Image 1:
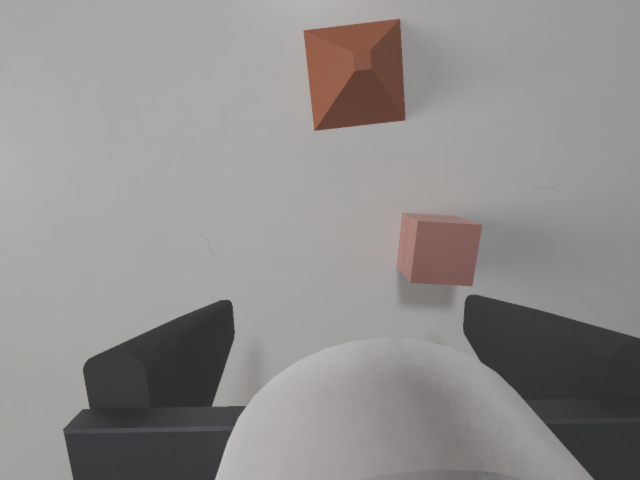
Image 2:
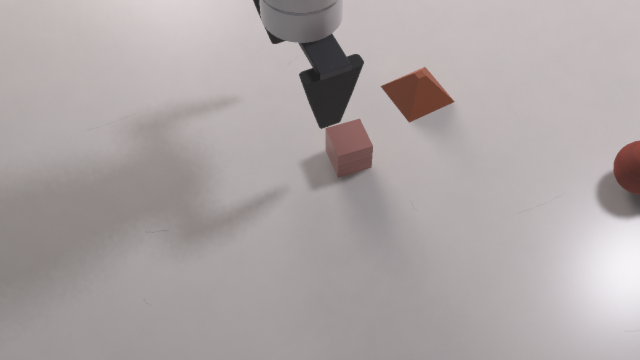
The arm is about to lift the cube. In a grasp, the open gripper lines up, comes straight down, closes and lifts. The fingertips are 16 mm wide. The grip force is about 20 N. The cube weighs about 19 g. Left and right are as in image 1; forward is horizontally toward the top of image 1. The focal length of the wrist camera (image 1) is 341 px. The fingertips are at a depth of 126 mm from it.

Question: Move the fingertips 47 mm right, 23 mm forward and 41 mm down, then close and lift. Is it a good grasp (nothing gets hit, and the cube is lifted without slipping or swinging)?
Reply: Yes

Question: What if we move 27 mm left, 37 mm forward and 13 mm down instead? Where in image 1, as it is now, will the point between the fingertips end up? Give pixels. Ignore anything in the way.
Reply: [277, 212]

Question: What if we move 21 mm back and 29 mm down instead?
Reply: [342, 332]

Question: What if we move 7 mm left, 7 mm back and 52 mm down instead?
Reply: [325, 287]
